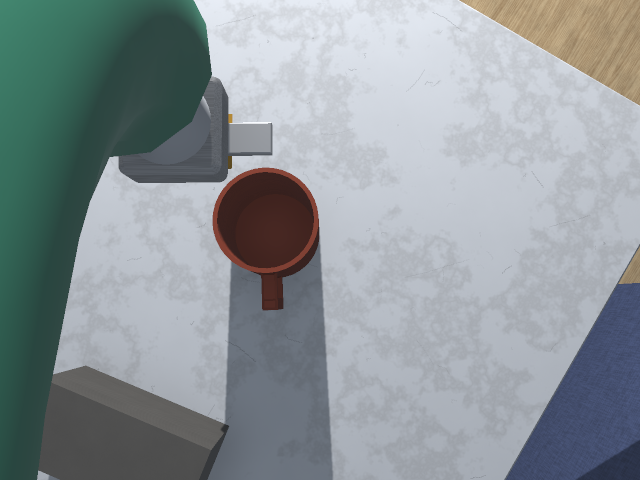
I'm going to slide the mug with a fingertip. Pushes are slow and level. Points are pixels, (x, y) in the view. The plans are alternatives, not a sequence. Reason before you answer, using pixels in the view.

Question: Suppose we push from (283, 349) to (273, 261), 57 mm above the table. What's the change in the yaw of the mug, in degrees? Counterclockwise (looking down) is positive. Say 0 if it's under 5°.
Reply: Center of mass: (272, 235)
The line of the push goes through the center of mass.
That leaves almost no lever to turn it.
Answer: 0

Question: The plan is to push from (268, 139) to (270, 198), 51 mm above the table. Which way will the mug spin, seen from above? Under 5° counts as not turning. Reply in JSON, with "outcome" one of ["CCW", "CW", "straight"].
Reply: Center of mass: (272, 235)
Looking along the push, its line passes 1 mm left of the center of mass.
That leaves almost no lever to turn it.
Answer: {"outcome": "straight"}
